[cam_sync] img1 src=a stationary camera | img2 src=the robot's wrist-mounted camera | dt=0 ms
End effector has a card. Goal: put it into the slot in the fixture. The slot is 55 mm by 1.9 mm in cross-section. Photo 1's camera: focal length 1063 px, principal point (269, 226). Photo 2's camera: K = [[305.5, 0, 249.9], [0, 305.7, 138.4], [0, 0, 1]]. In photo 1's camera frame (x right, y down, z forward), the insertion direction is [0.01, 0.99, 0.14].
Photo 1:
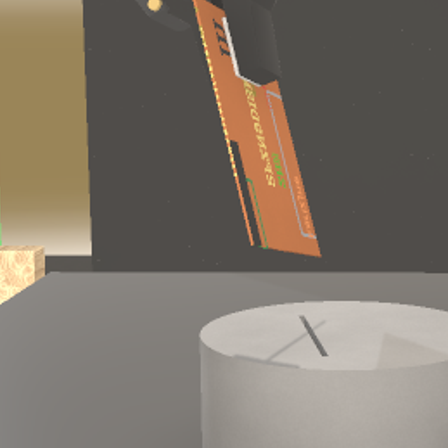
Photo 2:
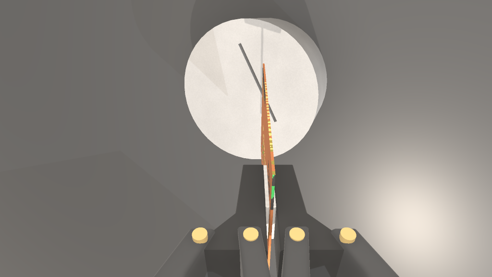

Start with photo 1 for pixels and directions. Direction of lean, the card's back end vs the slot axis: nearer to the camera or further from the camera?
Further

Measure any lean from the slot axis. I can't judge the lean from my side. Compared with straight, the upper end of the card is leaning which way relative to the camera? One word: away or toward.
away

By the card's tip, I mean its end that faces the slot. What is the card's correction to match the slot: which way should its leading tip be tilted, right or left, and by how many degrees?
Left, 13 degrees

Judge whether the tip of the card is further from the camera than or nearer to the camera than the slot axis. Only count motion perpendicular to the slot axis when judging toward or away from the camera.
Further

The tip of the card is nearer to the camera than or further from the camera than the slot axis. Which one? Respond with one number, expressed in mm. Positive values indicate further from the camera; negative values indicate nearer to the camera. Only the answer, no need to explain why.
11.8

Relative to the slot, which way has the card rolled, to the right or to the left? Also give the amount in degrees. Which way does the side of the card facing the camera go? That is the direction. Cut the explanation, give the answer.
Left, 29 degrees
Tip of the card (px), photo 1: (288, 251)
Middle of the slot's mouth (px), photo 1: (312, 334)
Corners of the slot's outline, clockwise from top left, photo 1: (298, 316), (304, 316), (328, 356), (322, 356)
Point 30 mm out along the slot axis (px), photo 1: (311, 243)
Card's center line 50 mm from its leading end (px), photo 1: (254, 111)
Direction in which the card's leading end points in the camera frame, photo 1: [0.23, 0.95, -0.20]
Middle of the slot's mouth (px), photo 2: (258, 83)
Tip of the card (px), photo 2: (262, 108)
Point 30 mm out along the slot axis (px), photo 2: (241, 94)
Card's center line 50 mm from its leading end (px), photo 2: (266, 165)
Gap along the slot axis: 25.4 mm
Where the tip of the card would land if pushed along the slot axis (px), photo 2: (274, 97)
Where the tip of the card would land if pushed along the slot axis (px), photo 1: (289, 326)
